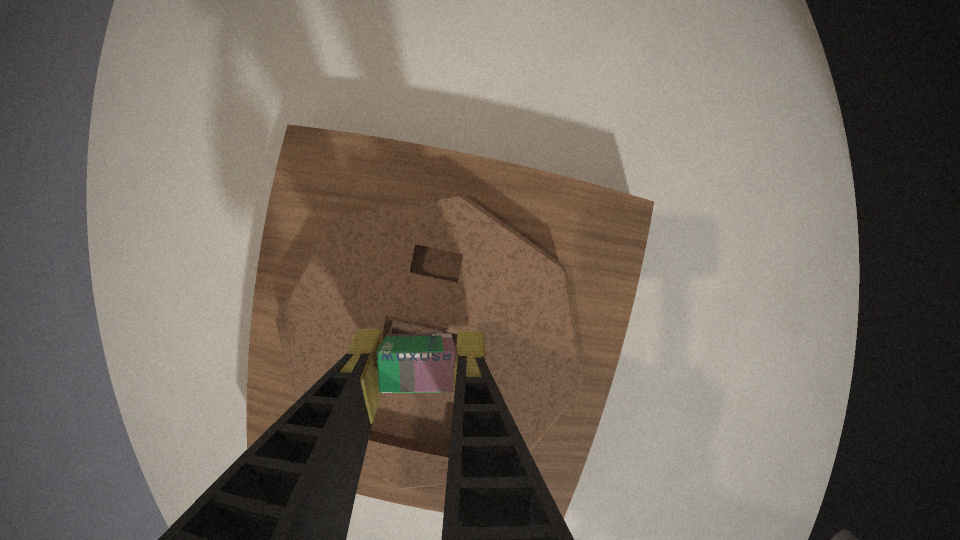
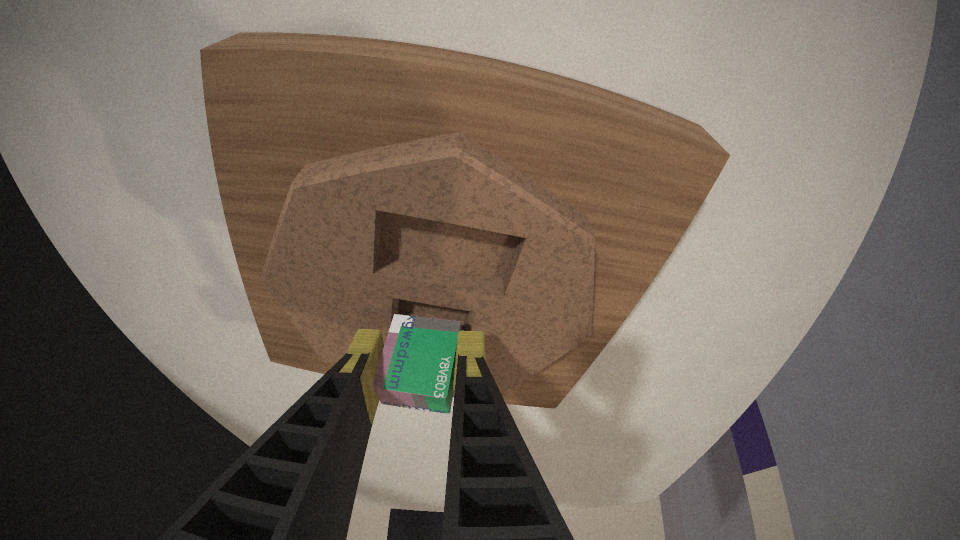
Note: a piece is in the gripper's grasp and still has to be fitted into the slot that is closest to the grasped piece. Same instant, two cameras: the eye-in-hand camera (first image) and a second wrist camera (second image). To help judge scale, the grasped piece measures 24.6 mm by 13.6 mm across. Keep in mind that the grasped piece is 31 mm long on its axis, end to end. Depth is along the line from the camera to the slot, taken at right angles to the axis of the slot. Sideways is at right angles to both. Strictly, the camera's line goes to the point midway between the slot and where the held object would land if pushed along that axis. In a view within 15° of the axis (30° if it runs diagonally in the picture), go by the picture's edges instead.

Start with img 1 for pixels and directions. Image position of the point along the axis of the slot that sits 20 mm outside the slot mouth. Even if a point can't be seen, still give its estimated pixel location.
[412, 362]
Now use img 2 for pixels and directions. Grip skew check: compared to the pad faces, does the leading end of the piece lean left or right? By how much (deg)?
Right, 7°
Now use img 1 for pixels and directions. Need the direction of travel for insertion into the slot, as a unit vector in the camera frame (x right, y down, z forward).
[-0.03, -0.07, 1.00]
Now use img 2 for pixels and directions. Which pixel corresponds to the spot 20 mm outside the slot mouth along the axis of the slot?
[425, 366]
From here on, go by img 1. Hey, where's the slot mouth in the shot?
[419, 347]
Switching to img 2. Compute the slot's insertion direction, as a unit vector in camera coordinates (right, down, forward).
[0.03, -0.69, 0.72]
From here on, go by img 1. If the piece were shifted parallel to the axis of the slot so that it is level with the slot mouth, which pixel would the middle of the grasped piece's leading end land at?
[420, 348]
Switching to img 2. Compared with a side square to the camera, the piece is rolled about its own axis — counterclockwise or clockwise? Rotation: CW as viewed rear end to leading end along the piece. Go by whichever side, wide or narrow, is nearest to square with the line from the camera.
Counterclockwise
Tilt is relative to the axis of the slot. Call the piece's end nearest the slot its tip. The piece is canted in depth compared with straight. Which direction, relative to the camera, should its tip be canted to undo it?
Away from the camera
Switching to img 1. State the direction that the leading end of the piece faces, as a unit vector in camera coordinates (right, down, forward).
[-0.12, -0.02, 0.99]
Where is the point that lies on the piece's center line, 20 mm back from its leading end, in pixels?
[417, 364]
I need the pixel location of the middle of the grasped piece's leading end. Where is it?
[419, 350]
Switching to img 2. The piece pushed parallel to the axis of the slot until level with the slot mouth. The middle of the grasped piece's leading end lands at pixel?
[430, 321]
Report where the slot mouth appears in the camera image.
[431, 322]
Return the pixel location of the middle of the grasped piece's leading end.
[429, 327]
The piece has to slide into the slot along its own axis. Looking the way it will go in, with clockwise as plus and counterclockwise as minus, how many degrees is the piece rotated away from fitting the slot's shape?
-12°
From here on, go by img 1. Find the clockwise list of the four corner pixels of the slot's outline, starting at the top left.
[390, 320], [456, 335], [448, 372], [383, 358]
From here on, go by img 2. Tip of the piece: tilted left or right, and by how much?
Right by 4°
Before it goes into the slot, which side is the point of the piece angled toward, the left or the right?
It's angled toward the right.
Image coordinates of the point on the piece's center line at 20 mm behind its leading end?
[417, 374]
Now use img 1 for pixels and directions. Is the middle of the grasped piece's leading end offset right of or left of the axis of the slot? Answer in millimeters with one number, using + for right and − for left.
0.6
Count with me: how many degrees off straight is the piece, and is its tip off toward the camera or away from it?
4 degrees, away from the camera.
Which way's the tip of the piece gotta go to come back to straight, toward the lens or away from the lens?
Toward
